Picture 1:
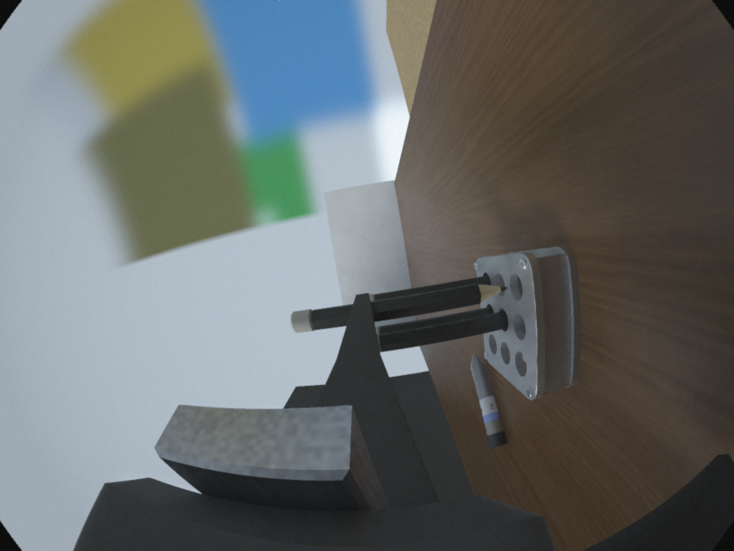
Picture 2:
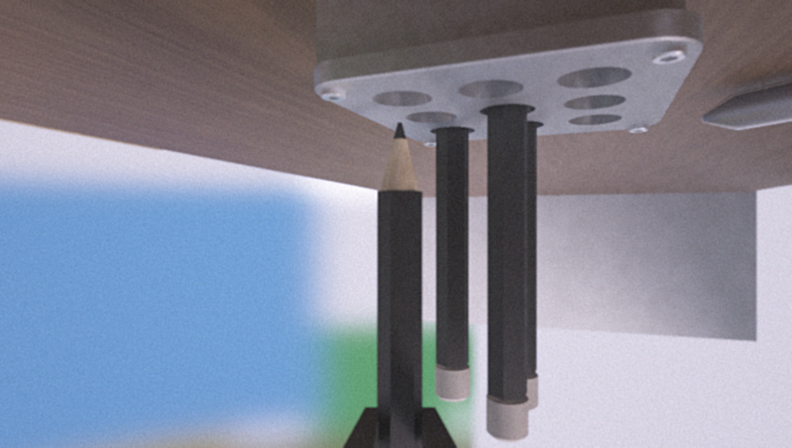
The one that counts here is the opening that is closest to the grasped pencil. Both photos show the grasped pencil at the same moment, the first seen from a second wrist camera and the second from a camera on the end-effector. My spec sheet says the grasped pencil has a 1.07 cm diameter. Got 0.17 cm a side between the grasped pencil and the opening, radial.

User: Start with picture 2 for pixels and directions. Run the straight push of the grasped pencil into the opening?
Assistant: Yes. It's lined up and straight, so guide it straight in.
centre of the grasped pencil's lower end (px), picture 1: (506, 288)
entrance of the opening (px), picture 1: (515, 287)
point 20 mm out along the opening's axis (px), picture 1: (480, 294)
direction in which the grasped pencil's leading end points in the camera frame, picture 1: [0.99, -0.16, -0.06]
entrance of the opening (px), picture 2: (402, 99)
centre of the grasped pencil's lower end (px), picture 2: (399, 122)
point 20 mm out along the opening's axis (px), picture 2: (402, 184)
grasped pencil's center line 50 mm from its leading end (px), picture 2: (399, 335)
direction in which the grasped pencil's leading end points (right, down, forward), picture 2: [0.00, -1.00, 0.00]
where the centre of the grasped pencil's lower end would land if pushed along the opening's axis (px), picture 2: (399, 99)
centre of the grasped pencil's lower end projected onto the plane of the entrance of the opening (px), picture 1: (516, 286)
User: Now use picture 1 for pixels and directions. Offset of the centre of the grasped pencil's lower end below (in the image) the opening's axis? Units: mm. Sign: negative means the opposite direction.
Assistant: -0.5
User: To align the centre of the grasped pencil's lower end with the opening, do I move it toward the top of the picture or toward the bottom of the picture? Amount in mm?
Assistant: down, 0.5 mm
